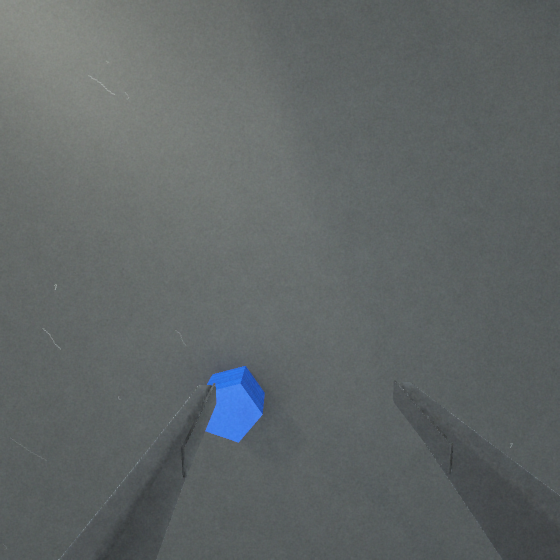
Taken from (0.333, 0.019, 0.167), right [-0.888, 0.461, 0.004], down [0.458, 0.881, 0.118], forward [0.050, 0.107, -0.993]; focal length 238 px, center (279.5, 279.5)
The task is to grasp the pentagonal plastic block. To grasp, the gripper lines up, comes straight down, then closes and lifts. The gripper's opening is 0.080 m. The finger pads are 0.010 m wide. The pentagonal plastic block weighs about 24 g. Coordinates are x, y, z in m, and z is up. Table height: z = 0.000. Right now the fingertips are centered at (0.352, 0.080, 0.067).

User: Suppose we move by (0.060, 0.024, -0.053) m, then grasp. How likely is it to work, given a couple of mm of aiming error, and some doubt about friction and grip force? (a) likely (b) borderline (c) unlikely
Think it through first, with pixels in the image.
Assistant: Open fingertips: (178, 414) and (293, 412)
Their height above the table: 0.014 m
Way in: clear.
The fingers overlap it by 0.010 m from their tips.
Width at the pads: 0.038 m
Once gripped, the pads press on it about 20° from head-on.
Weight: about 24 g
Center of mass: (232, 401), 0.008 m horizontally from the middle of where it's gripped
The pads can hold that.
Answer: a
